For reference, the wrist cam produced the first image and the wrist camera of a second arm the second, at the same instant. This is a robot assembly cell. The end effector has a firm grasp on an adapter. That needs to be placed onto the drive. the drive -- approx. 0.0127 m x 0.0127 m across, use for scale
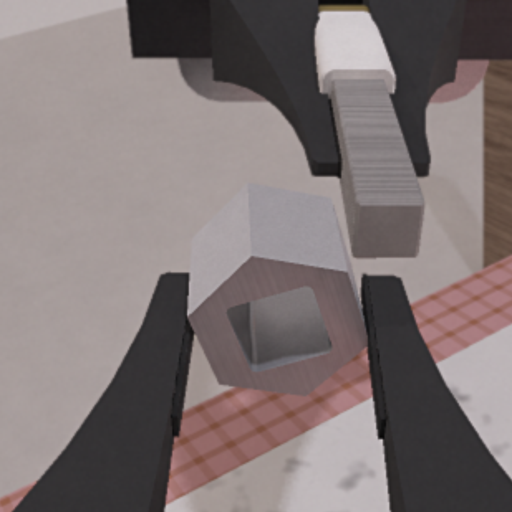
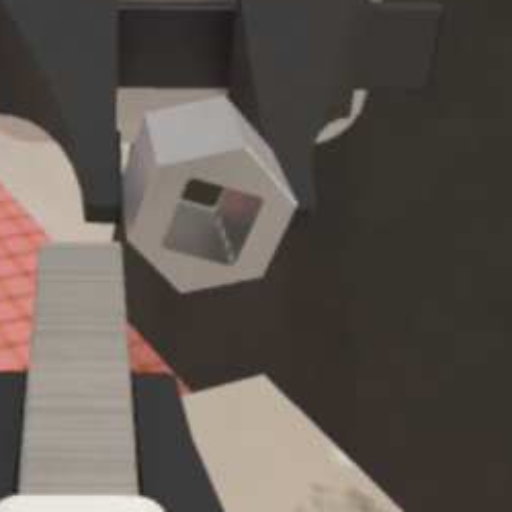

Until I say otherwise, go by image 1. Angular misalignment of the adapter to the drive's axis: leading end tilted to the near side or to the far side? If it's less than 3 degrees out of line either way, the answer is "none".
none
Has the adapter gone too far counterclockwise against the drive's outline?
Yes
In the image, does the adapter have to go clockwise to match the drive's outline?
Yes.
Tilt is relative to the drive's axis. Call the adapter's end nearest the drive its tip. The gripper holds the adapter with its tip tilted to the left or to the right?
The tip is tilted to the left.
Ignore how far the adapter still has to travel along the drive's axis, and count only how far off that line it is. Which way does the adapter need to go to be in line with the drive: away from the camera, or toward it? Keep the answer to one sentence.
It needs to go away from the camera.
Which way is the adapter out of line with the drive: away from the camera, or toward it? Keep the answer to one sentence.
It is out of line toward the camera.
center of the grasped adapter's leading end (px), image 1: (273, 251)
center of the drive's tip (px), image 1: (388, 231)
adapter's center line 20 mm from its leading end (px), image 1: (279, 321)
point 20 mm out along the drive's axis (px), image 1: (403, 294)
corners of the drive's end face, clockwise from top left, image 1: (360, 205), (421, 205), (414, 256), (356, 256)
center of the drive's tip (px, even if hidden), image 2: (79, 275)
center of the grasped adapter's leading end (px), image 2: (212, 223)
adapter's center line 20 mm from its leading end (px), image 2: (196, 172)
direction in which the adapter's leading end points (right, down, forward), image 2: [0.01, 0.57, -0.82]
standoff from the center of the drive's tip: 12 mm
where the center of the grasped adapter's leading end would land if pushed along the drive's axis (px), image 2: (220, 257)
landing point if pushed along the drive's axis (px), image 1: (272, 216)
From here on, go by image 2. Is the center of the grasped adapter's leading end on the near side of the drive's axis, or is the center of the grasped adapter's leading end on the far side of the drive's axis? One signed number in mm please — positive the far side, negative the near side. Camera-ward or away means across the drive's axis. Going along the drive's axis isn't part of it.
0
